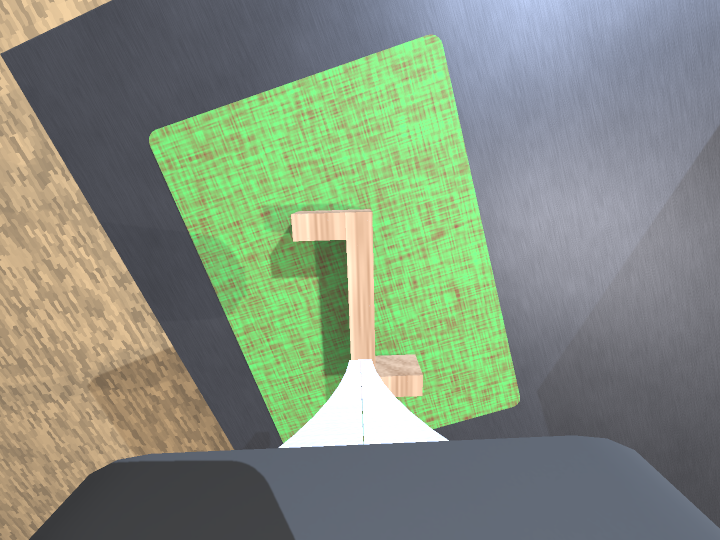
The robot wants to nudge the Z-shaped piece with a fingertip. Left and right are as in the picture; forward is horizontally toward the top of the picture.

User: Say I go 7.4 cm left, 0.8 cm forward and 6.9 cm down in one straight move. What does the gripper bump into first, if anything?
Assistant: Nothing
